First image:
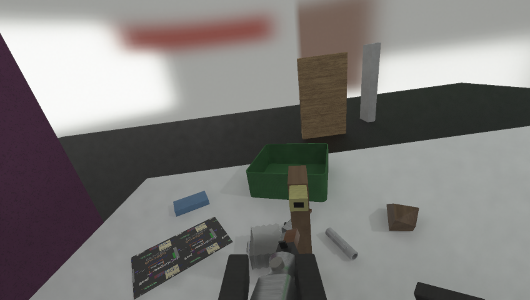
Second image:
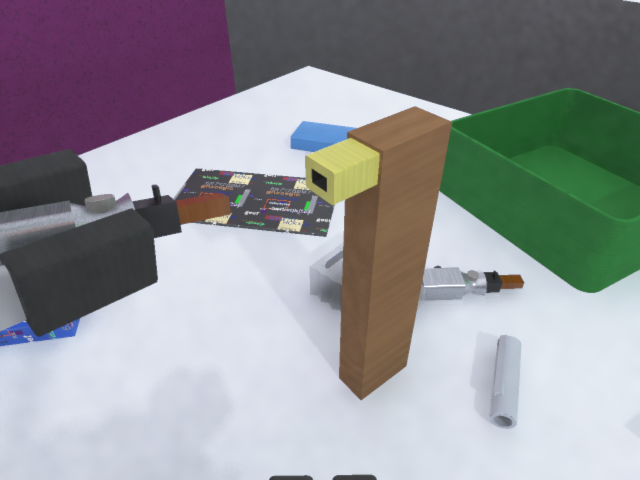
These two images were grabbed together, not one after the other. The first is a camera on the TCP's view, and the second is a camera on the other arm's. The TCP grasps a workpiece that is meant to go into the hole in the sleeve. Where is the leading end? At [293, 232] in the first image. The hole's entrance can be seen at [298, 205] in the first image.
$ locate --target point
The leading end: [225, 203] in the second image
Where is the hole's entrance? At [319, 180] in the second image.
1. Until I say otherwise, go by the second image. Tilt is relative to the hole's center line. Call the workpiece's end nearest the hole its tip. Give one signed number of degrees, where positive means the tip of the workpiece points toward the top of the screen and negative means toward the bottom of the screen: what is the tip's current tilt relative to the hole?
-11
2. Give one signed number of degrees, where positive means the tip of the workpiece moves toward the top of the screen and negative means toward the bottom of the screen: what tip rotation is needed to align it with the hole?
11
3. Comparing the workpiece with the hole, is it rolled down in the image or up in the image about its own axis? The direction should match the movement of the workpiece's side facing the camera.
up
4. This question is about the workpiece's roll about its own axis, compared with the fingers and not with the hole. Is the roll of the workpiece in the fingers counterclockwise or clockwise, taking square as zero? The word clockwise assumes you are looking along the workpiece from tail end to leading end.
counterclockwise
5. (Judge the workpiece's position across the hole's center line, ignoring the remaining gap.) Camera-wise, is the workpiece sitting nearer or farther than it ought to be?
farther
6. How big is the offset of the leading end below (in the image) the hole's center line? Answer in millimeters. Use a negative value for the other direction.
-4
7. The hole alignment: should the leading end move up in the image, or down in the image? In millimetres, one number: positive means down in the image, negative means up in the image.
+4
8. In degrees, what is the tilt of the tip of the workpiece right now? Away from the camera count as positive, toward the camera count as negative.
-4°
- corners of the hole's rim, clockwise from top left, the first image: [293, 202], [303, 202], [303, 207], [293, 207]
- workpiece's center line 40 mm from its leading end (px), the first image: [277, 291]
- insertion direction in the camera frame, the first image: [0.11, -0.40, 0.91]
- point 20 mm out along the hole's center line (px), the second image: [264, 203]
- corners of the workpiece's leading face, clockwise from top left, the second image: [220, 192], [228, 197], [231, 214], [222, 208]
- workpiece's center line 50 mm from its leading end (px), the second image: [19, 244]
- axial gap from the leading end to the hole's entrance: 30 mm
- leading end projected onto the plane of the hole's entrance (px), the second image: [311, 167]
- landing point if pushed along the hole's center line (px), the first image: [293, 202]
